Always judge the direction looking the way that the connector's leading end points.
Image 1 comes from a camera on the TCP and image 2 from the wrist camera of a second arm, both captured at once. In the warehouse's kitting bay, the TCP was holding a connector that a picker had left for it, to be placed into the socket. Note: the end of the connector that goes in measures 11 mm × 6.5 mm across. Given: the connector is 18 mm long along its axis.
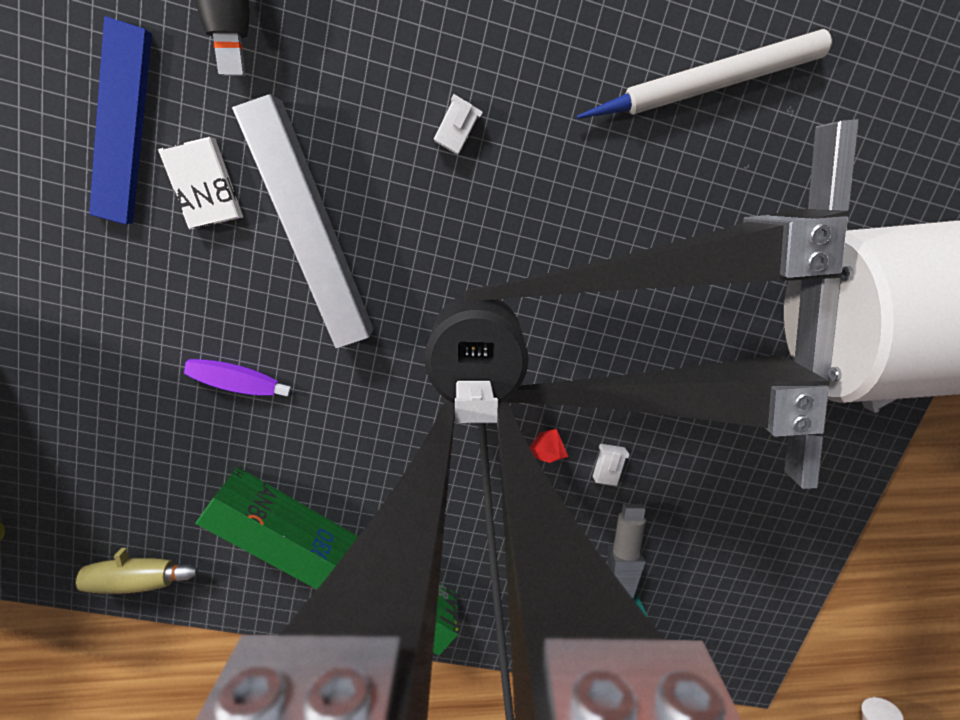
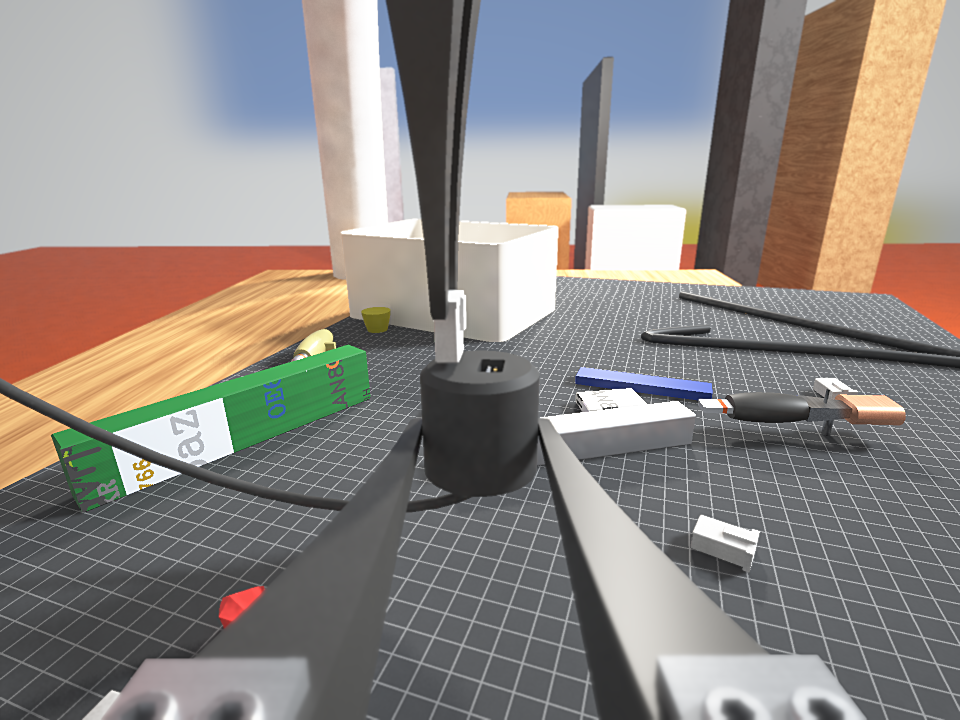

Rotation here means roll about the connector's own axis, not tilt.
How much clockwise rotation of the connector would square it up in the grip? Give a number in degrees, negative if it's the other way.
0
